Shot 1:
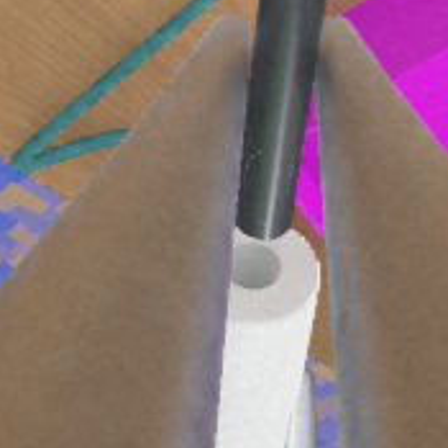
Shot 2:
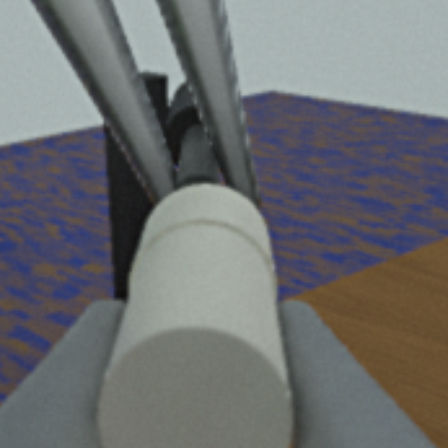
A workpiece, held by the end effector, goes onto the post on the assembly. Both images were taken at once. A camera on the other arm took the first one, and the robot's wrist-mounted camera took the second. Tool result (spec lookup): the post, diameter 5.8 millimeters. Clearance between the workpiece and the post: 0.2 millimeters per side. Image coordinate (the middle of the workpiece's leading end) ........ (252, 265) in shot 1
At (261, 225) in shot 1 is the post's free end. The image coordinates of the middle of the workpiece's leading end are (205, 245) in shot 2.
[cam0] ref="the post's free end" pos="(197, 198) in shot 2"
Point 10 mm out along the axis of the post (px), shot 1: (252, 296)
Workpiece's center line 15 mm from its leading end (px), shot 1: (238, 362)
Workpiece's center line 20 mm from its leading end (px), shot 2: (202, 298)
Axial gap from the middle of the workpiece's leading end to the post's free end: 9.4 mm
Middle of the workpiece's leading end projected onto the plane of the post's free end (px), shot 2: (205, 224)
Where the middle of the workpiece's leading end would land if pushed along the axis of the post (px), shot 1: (260, 198)
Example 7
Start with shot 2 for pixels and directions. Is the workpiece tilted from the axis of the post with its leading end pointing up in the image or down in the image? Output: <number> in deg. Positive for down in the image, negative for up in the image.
1
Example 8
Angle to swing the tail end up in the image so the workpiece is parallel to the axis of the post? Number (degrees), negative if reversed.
-1
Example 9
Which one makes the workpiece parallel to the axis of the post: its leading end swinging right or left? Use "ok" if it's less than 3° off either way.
ok
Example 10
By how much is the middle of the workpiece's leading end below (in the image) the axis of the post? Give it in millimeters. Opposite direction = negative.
3.3
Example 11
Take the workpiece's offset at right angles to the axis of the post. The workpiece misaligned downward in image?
Yes
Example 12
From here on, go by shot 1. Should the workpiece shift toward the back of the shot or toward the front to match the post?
Toward the front
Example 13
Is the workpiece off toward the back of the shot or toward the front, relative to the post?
Toward the back
